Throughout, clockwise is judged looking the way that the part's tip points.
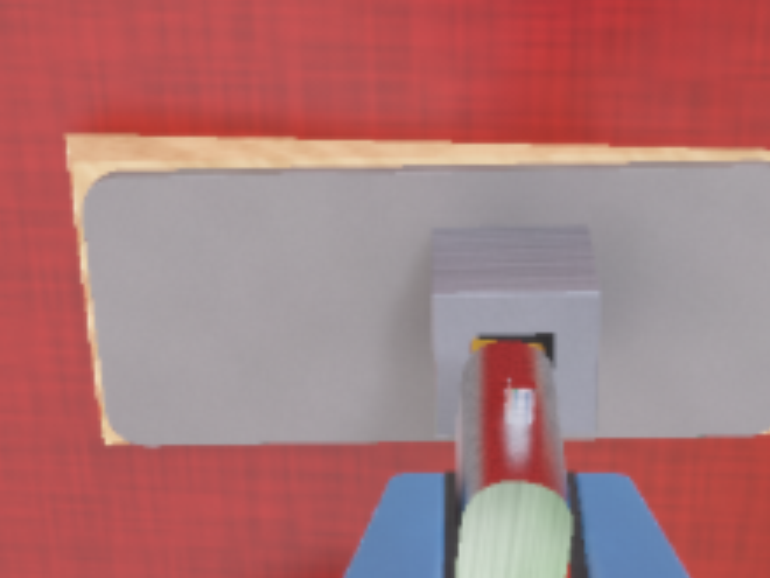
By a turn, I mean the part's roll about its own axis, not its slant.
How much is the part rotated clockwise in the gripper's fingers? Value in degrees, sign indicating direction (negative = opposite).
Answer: 5
